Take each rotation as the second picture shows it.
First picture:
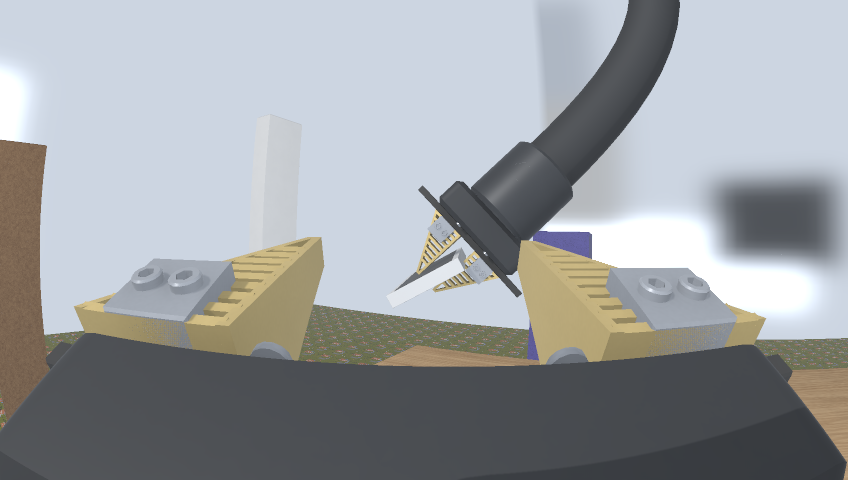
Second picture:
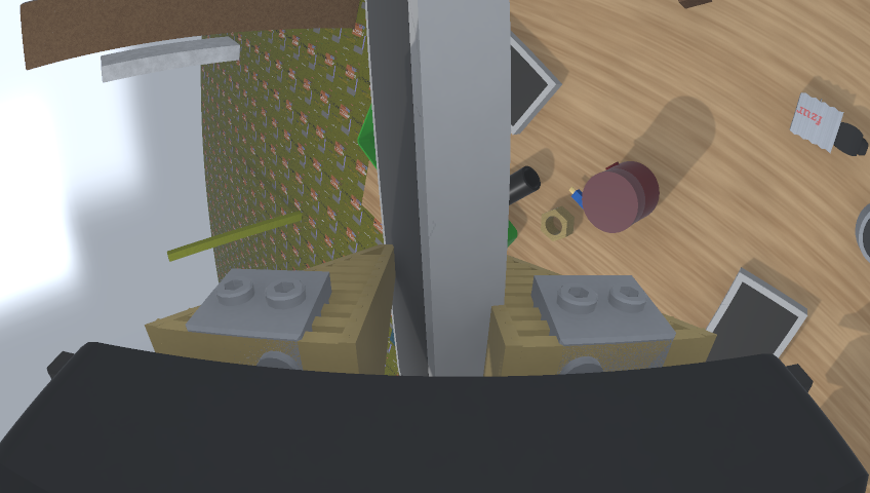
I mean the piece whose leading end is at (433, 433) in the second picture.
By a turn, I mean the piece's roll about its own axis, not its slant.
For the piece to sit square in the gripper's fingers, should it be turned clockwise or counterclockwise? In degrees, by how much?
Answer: Clockwise, 14.2°

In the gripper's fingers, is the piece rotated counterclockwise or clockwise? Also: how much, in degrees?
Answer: Counterclockwise, 14.2°
